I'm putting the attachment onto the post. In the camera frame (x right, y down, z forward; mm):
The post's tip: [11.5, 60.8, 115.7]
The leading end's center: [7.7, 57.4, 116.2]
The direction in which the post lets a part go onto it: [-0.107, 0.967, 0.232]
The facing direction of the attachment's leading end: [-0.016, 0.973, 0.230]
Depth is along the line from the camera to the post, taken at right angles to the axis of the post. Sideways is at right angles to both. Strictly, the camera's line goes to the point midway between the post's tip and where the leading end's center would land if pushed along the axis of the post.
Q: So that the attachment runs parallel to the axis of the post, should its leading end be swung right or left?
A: left

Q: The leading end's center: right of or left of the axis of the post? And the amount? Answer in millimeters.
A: 4.3 mm left

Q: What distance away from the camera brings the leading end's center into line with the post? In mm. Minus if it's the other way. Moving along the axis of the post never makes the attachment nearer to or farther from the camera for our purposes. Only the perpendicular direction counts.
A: -0.4
